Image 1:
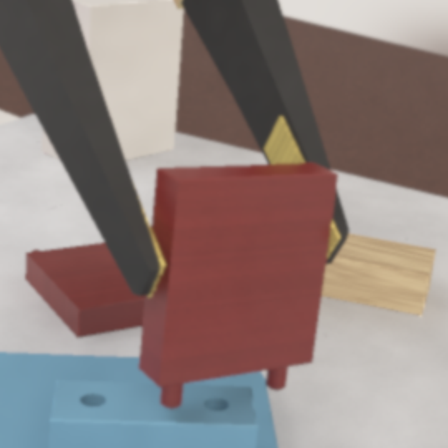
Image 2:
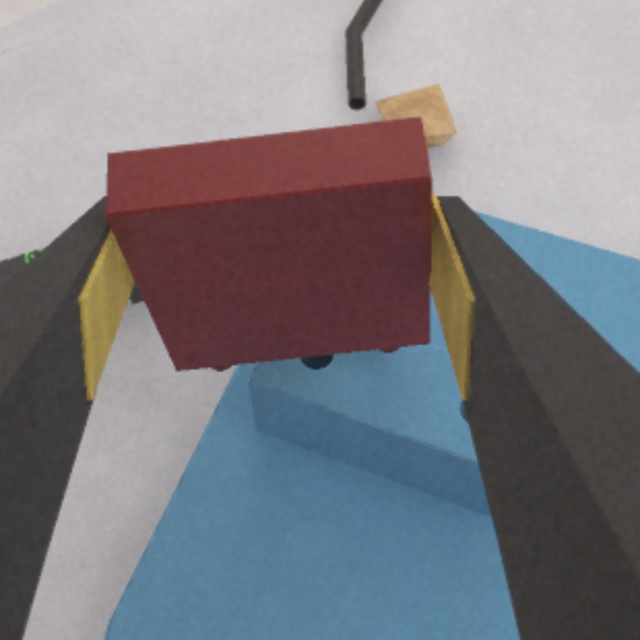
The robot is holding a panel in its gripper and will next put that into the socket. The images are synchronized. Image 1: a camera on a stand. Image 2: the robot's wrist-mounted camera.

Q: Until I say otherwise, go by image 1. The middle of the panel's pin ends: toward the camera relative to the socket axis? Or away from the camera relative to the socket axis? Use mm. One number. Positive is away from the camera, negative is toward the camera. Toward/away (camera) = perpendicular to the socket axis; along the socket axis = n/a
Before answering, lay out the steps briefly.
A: Image 1: leading end at (224, 395), socket at (155, 402)
Image 2: leading end at (304, 350), socket at (395, 381)
Let g be the gap along the axis, d the offset away from image 1's camera, and s the offset to the right in image 1
s ≈ 16.5 mm
In image 1 it looks 2.4 mm out along the axis: 0.86 g + 0.51 d - 0.02 s = 2.4
In image 2 it looks 4.1 mm out along the axis: 0.47 g - 0.83 d + 0.3 s = 4.1
Solving: g = 1.9 mm, d = 2.1 mm
So: 2.1
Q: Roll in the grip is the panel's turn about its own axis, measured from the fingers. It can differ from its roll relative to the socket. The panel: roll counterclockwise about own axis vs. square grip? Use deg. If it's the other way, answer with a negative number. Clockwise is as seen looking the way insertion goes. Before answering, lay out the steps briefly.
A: Across its leading end, its midline runs from (161, 406) to (283, 385)
Square in the fingers, that would run from (158, 404) to (286, 387)
So it's rolled about 4° counterclockwise
So: 4
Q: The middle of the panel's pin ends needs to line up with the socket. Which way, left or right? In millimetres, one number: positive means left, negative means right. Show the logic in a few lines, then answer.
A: Leading end at (224, 395), socket at (155, 402)
Gap along the axis ≈ 1.8 mm
Pushed straight in, it lands at (224, 402)
Its miss has a component of 68.5 px right
Scale that way ≈ 4.16 px/mm
Offset = 68.5 / 4.16 = 16.5 mm
So: 16.5
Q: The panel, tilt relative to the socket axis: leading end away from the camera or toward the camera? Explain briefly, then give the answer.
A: If it were straight, the panel would be seen about 60° from end-on
It's seen about 65° from end-on
Its rear end leans 65 - 60 = 5° away from the camera, so its leading end points toward the camera
So: Toward
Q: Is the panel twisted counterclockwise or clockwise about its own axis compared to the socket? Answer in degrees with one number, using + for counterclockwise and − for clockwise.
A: 26
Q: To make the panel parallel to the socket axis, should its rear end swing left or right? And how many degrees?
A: Left, 1°
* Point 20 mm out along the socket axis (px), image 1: (160, 327)
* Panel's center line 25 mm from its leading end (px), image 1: (235, 299)
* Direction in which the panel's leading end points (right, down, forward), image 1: [-0.12, 0.96, 0.27]
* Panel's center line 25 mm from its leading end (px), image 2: (289, 280)
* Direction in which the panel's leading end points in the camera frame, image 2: [0.10, 0.54, 0.84]
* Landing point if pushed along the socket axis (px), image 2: (305, 355)
